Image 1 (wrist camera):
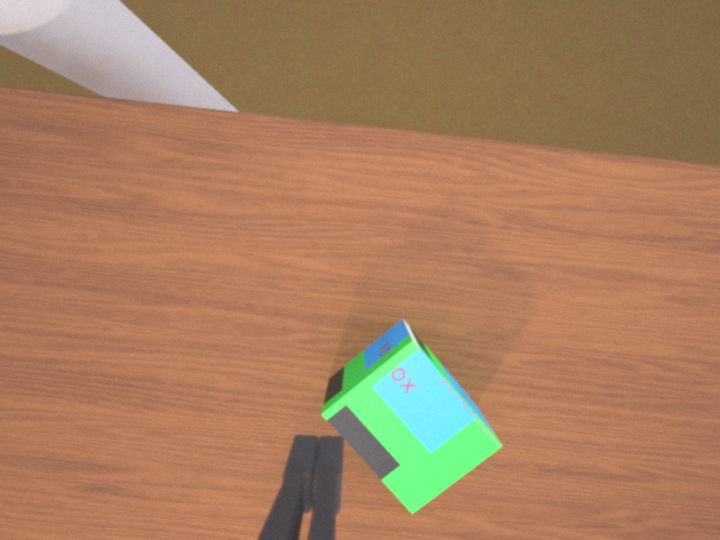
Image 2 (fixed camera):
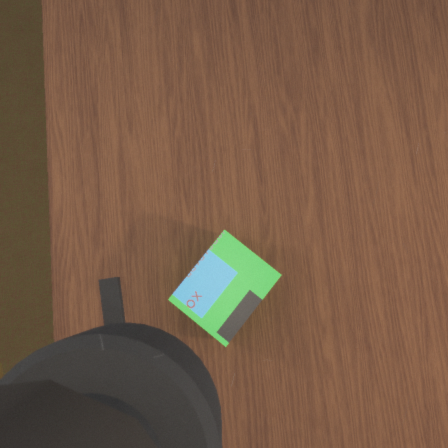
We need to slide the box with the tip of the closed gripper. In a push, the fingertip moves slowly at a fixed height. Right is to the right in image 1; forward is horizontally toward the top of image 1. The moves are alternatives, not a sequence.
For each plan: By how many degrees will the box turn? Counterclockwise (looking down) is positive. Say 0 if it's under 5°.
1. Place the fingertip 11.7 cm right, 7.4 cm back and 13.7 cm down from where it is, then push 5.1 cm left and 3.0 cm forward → 20
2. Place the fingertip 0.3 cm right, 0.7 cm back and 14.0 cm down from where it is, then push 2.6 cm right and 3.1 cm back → 0
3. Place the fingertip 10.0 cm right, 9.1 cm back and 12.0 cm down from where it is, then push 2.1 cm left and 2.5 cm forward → 9
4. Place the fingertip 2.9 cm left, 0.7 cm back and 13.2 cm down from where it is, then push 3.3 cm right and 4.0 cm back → 11
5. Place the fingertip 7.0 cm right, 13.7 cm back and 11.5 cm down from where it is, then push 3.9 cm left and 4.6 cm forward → -22
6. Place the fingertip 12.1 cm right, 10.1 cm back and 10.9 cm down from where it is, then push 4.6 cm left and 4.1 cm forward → 11
